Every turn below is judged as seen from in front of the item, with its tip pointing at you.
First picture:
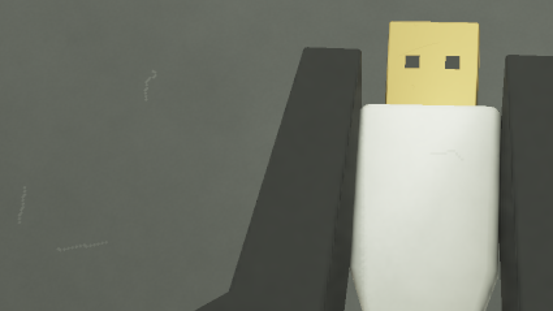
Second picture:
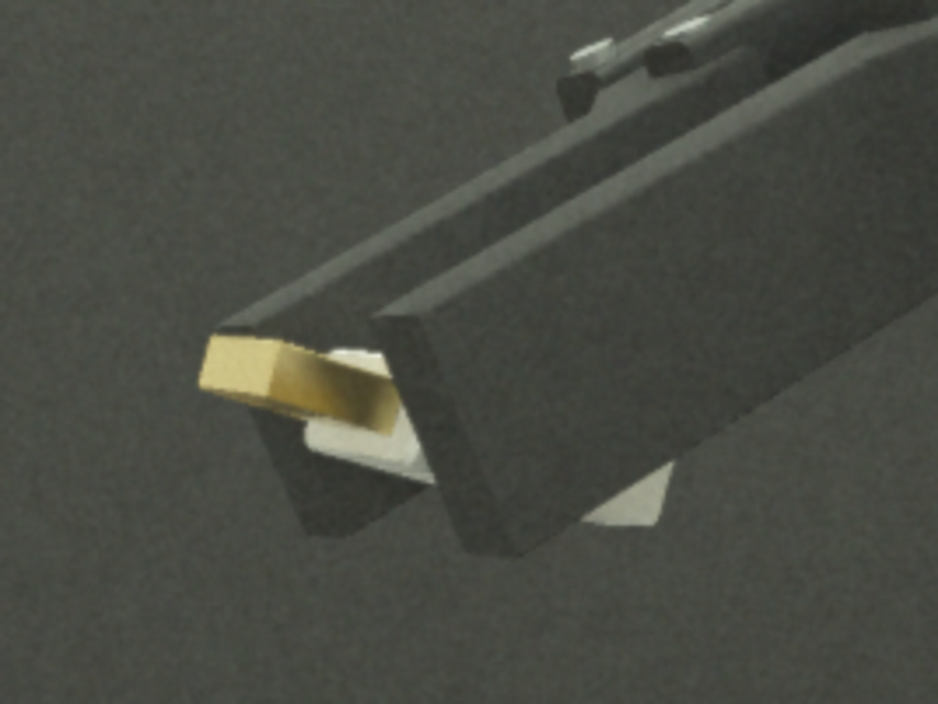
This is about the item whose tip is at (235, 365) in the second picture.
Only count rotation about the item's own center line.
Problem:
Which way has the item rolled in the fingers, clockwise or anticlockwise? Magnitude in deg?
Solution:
Clockwise, 4°
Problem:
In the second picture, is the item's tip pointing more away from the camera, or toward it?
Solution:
Toward
